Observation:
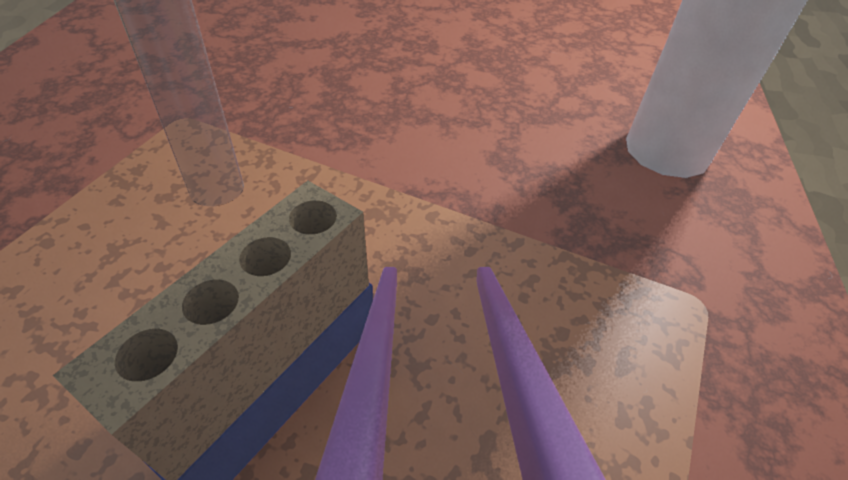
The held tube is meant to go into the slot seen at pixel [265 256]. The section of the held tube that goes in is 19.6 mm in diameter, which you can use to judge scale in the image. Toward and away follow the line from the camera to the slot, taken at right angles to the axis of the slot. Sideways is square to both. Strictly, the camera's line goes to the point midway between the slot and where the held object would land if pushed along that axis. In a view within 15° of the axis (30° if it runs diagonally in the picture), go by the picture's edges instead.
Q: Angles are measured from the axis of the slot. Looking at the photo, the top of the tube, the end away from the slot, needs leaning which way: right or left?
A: left
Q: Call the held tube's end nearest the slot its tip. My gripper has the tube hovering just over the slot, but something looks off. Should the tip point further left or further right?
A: Further right.
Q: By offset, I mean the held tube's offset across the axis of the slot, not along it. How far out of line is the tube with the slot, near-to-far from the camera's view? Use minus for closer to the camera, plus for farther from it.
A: +8.2 mm
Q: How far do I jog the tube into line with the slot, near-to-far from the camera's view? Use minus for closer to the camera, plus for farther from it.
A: -8.2 mm
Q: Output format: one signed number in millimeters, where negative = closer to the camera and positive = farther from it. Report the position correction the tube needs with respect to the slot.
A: -8.2
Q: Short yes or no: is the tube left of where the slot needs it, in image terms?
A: Yes
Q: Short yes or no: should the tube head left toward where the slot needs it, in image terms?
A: No
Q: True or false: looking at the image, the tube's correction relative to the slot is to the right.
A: True
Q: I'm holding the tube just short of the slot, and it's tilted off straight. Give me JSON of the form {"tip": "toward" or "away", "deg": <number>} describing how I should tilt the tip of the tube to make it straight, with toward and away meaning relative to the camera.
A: {"tip": "away", "deg": 5}
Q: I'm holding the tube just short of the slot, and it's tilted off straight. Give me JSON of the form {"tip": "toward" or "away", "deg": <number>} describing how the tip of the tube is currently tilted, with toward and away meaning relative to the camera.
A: {"tip": "toward", "deg": 5}
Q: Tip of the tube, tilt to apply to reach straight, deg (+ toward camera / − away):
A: -5°
